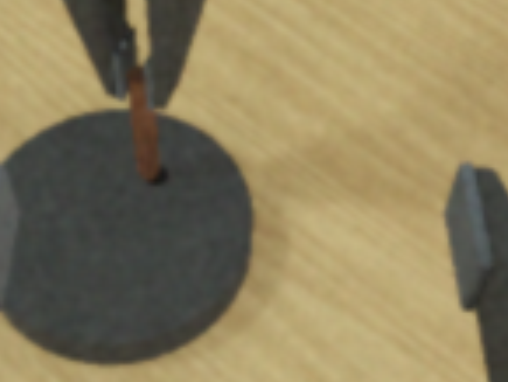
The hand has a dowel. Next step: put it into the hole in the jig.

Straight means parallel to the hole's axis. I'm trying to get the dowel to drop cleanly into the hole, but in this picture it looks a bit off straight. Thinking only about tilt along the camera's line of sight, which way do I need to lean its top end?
Toward the camera
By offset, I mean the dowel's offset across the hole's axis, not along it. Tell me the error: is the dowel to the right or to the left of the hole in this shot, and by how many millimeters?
To the left, 2.3 millimeters
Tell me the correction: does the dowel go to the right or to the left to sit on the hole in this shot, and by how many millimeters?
To the right, 2.3 millimeters
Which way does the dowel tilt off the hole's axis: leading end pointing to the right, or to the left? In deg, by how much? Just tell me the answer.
Left, 2°
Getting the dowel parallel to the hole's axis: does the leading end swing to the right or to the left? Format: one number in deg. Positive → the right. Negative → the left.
2
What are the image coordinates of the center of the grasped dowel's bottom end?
(148, 174)
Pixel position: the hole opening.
(156, 175)
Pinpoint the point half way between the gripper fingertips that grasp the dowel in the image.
(143, 91)
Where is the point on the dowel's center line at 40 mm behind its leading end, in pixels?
(140, 85)
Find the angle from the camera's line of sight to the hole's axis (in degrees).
35°
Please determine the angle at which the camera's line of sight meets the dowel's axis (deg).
39°
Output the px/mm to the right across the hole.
3.2
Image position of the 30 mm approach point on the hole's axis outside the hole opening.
(149, 115)
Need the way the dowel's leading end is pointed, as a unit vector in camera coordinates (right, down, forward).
[-0.02, 0.62, 0.79]
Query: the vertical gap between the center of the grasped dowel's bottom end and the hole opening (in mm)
0.3 mm
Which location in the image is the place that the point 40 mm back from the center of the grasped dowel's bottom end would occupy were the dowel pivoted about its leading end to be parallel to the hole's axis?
(137, 92)
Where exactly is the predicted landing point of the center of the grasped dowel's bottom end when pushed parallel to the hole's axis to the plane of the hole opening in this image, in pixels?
(148, 175)
